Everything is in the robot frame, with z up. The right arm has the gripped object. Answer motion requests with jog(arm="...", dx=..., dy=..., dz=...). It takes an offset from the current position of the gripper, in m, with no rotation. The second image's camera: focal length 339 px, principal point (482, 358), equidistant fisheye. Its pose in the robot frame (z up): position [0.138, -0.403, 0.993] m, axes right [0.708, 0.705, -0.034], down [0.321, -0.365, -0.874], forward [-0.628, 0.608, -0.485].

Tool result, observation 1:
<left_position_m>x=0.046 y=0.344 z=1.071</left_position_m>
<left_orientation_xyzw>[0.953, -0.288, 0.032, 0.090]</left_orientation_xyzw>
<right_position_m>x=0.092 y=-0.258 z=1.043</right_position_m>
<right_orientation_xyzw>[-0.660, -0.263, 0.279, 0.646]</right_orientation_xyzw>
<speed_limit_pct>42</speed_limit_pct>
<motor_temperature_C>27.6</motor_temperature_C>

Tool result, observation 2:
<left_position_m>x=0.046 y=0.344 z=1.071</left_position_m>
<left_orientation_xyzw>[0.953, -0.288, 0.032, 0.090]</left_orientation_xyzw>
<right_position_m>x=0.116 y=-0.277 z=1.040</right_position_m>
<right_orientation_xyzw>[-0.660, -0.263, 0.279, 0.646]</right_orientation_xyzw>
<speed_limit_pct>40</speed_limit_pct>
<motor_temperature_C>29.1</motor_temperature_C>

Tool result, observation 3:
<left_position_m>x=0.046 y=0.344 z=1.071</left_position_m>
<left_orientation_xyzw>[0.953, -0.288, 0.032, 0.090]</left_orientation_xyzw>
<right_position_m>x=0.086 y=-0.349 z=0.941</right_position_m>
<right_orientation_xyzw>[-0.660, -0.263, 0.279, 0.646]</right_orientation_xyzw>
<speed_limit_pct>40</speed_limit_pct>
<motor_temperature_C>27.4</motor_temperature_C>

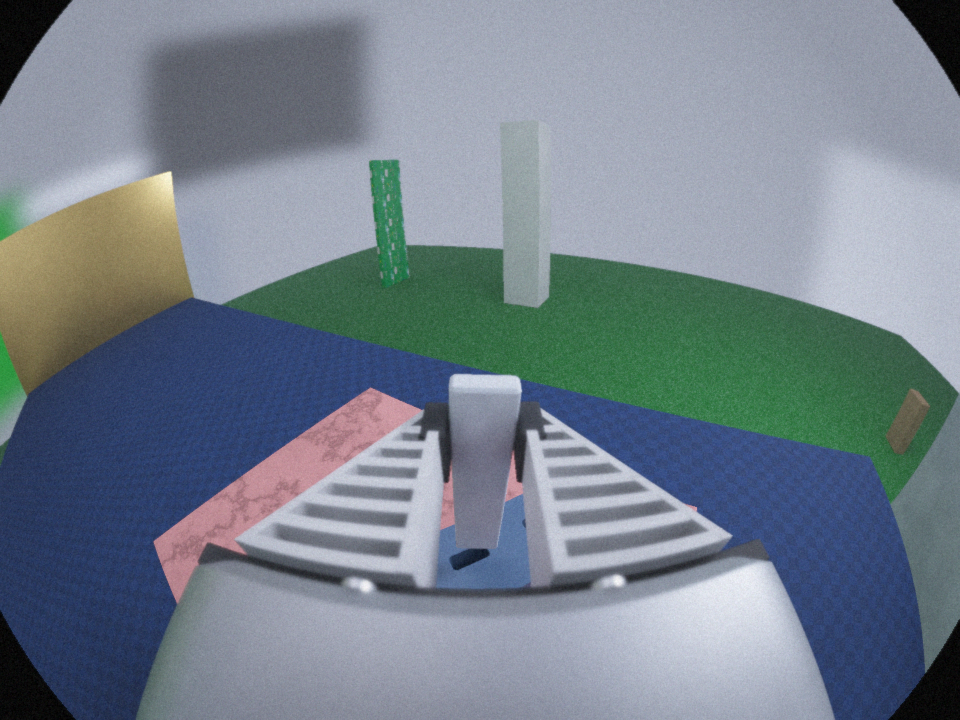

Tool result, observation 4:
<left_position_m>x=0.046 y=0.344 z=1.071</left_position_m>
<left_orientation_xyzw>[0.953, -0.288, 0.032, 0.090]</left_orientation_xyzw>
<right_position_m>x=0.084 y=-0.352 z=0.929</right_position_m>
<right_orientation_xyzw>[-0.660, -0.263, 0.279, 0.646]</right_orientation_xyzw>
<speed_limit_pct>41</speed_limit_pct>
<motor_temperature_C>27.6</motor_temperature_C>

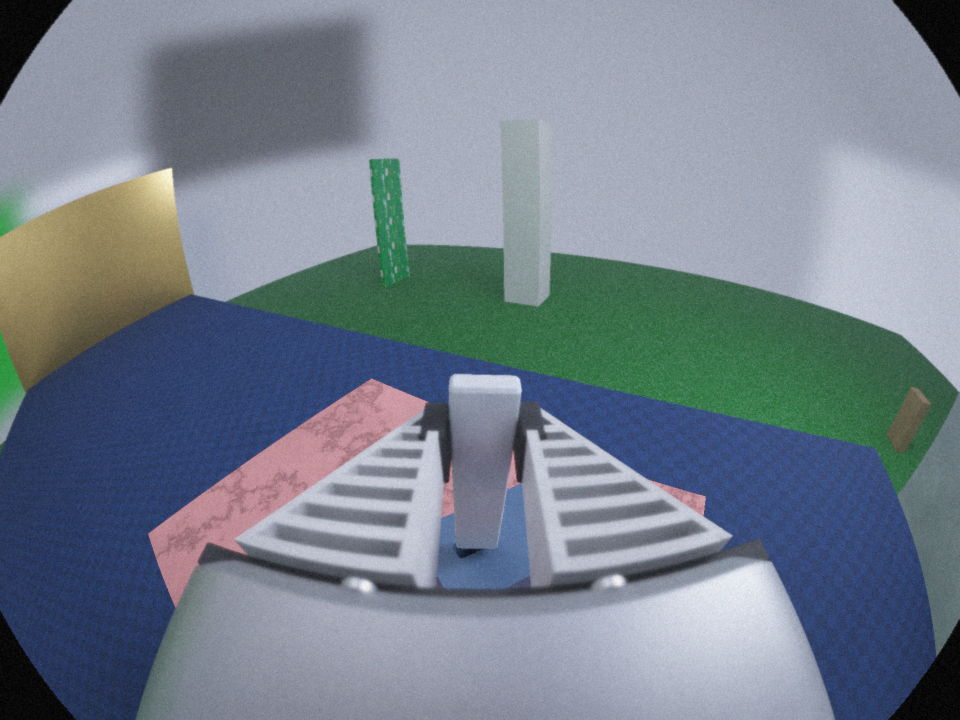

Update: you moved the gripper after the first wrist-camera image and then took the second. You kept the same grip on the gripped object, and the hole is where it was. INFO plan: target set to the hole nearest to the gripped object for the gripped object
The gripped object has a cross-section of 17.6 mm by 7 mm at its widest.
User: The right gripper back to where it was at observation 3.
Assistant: jog(arm="right", dx=0.002, dy=0.003, dz=0.012)

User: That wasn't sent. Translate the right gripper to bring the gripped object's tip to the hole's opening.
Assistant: jog(arm="right", dx=-0.002, dy=0.001, dz=-0.004)
